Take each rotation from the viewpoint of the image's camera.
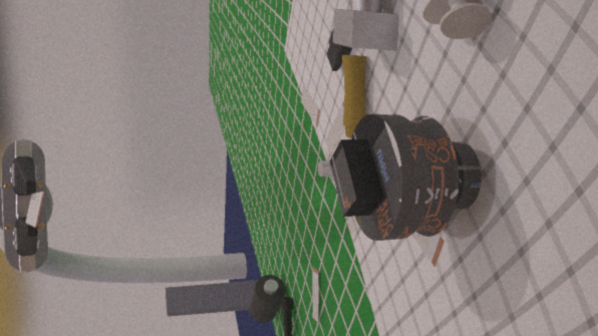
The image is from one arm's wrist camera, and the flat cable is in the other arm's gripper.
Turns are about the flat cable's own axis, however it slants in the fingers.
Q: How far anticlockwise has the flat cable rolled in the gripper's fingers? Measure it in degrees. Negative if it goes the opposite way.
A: -15
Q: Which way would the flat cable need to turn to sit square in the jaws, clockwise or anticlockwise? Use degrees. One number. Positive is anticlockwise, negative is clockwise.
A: 15
